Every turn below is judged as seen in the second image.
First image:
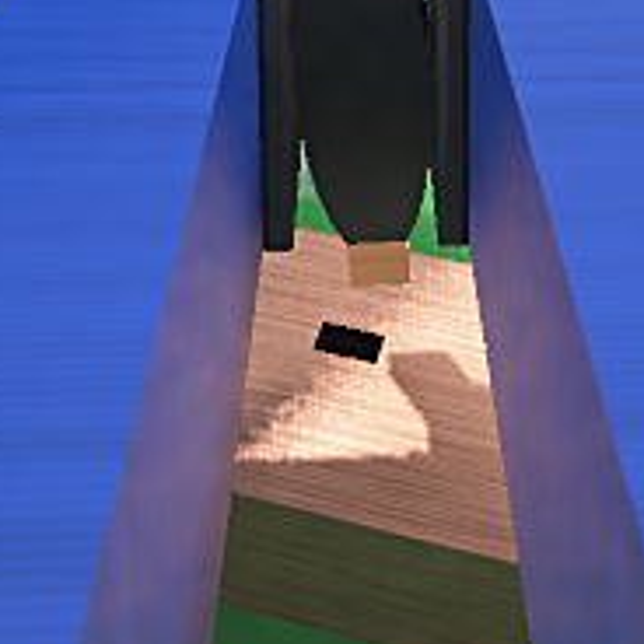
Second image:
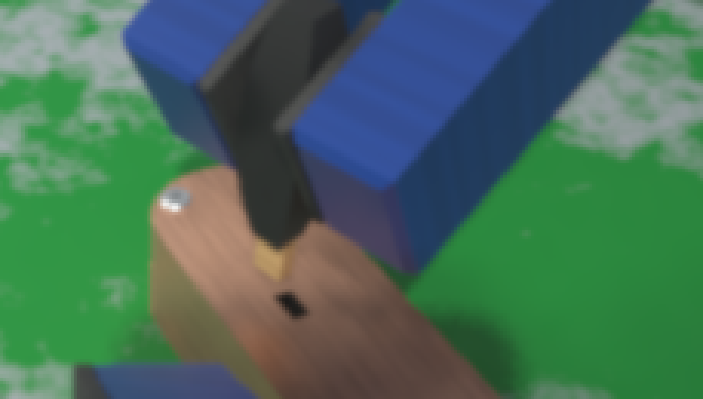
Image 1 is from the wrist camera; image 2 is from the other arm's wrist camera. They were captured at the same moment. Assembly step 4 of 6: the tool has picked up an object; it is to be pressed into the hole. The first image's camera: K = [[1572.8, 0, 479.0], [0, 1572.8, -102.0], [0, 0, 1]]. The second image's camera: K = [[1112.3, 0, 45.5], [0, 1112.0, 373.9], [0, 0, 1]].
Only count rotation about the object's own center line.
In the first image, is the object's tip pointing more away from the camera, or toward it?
Away

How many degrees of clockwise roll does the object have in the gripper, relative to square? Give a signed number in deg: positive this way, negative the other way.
0
